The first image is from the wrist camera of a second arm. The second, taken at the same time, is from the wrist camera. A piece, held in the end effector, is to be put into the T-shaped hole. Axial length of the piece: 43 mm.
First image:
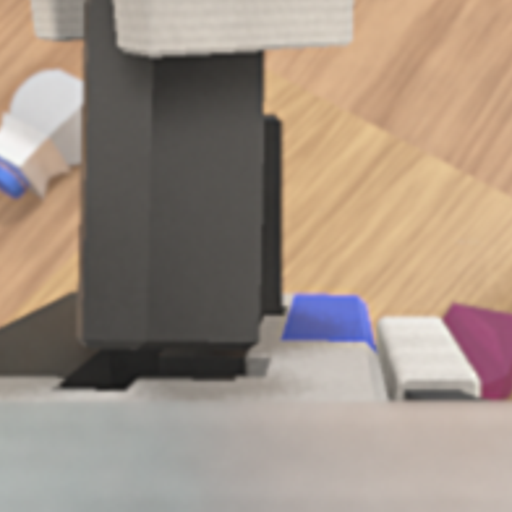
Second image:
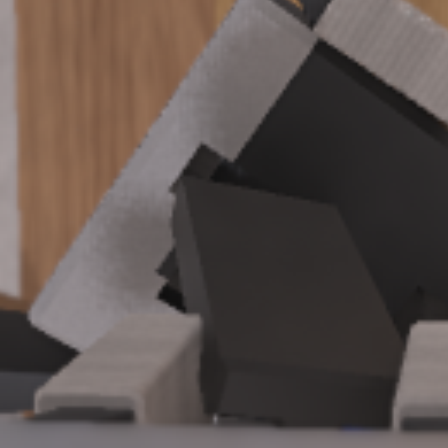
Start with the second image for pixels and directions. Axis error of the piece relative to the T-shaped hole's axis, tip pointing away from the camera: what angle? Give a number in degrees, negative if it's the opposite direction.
-5
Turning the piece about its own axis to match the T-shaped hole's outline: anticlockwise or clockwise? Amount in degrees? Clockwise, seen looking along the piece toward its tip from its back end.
20° clockwise
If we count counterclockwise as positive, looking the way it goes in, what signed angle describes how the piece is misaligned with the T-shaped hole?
20°
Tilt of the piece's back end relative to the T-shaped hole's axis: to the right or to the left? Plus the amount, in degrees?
11° right
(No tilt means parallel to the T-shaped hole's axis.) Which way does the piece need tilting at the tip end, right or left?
Right
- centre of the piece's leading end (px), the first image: (167, 348)
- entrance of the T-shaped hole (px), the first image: (175, 365)
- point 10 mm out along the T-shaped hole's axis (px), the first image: (172, 276)
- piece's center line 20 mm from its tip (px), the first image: (171, 170)
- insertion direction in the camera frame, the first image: [0.00, 0.98, 0.21]
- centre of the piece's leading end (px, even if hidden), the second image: (241, 256)
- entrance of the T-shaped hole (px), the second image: (227, 252)
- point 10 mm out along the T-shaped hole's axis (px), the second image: (222, 280)
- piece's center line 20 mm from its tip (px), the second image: (264, 336)
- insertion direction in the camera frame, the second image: [-0.16, -0.39, 0.91]
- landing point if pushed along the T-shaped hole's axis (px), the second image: (241, 252)
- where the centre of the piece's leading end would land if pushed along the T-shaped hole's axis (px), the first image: (168, 362)
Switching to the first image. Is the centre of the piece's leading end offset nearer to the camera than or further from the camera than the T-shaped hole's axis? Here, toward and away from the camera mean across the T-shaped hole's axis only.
further
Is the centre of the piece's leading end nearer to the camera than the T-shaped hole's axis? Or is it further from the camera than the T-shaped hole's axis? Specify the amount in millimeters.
1.6 mm further
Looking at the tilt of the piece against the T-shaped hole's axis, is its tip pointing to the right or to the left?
left
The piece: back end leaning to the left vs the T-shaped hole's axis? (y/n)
no
